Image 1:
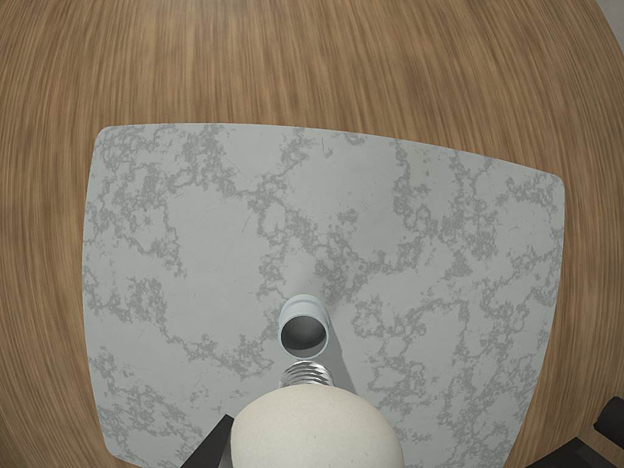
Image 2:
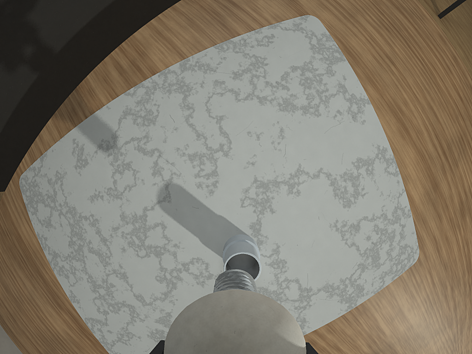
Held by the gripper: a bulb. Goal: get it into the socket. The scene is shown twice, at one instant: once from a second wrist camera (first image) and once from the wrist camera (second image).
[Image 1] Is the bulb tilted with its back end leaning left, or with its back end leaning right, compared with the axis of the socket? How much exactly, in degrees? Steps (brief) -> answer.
Leading end at (306, 383)
50 mm back along its center line: (309, 451)
If it were straight, that would be at (307, 452)
The difference has a component of 1.9 px right
At about 3.14 px/mm, that's 1.9 / 3.14 = 0.6 mm
Its back end leans asin(0.6 / 50) = 1° that way, so its leading end points left
So: 1° right

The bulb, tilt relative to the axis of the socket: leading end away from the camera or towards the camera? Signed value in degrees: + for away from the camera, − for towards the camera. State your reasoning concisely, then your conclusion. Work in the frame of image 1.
Leading end at (306, 383)
50 mm back along its center line: (309, 451)
If it were straight, that would be at (307, 452)
The difference has a component of 0.9 px towards the camera
At about 2.13 px/mm, that's 0.9 / 2.13 = 0.4 mm
Its back end leans asin(0.4 / 50) = 0° that way
So: 0

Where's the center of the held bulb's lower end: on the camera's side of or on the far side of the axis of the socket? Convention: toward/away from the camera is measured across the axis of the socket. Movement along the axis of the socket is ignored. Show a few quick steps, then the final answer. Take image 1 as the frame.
Image 1: leading end at (306, 383), socket at (303, 337)
Image 2: leading end at (235, 286), socket at (242, 269)
Let g be the gap along the axis, d the offset away from image 1's camera, and s the offset to the right in image 1
s ≈ 1.7 mm
In image 1 it looks 22.2 mm out along the axis: 0.34 g + 0.94 d - 0.01 s = 22.2
In image 2 it looks 10.4 mm out along the axis: 0.41 g - 0.82 d + 0.4 s = 10.4
Solving: g = 41.2 mm, d = 8.7 mm
So: far side
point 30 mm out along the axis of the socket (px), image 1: (303, 357)
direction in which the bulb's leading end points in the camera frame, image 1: [-0.03, 0.00, 1.00]
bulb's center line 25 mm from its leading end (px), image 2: (235, 309)
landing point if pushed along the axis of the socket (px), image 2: (234, 261)
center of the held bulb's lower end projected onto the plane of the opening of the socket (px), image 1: (306, 350)

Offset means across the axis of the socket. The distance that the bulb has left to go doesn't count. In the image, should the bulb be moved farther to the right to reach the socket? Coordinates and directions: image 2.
Yes

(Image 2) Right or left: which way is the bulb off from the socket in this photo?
It's off to the left.
